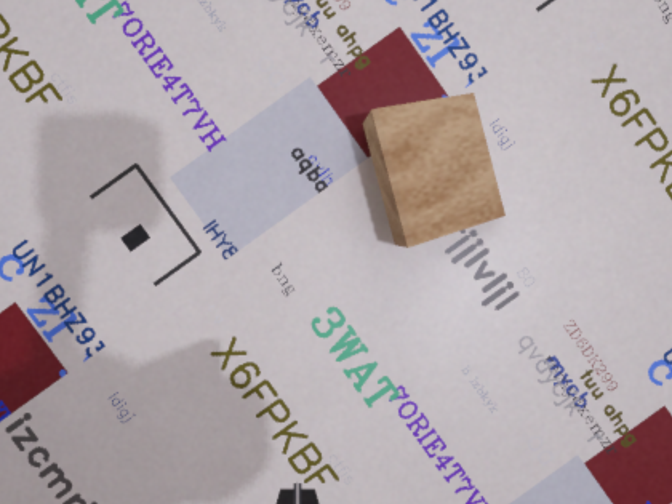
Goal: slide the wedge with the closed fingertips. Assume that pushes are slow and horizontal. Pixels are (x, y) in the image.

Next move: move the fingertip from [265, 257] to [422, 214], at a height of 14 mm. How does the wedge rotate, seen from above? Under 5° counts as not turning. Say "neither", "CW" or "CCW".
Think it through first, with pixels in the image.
In the image, it goes mostly right.
The center of mass is at [423, 171].
The push's line passes below the center of mass.
Pushing right, below the center of mass, turns it counterclockwise.
Answer: CCW
